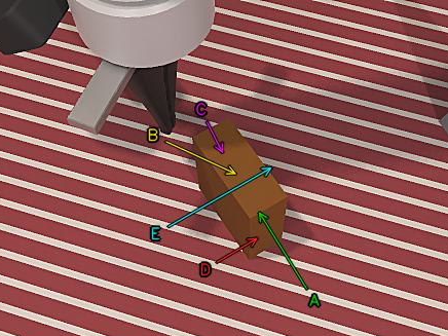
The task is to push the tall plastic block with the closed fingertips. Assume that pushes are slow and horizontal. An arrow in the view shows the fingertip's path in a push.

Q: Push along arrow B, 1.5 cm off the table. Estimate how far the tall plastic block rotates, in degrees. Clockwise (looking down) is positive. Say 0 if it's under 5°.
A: 6
